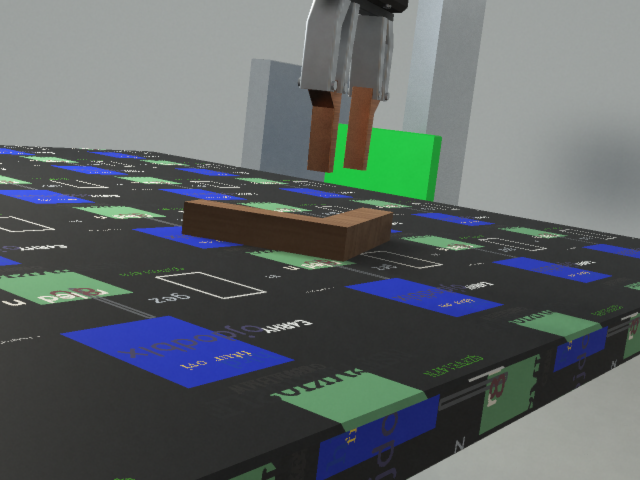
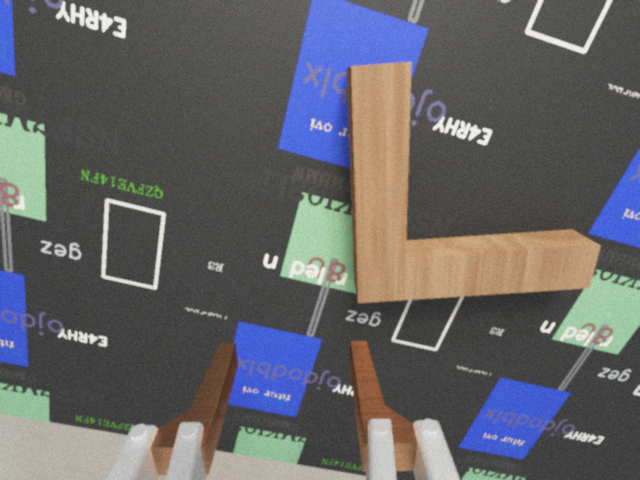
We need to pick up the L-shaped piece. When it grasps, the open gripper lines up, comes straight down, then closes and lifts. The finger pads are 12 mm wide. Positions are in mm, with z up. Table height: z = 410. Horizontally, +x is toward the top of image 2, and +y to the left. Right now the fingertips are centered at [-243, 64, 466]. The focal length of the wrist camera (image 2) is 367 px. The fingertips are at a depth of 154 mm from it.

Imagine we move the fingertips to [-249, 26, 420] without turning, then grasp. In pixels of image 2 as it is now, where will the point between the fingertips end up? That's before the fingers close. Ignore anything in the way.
[369, 304]

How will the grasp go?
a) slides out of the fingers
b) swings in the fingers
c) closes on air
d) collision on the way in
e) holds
c

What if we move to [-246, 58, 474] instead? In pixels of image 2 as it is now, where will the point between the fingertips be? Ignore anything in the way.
[307, 372]

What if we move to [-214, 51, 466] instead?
[324, 293]

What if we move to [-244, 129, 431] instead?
[168, 307]

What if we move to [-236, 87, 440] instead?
[246, 304]

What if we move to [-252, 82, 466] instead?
[251, 371]

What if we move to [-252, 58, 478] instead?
[308, 390]

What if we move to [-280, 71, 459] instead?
[281, 405]
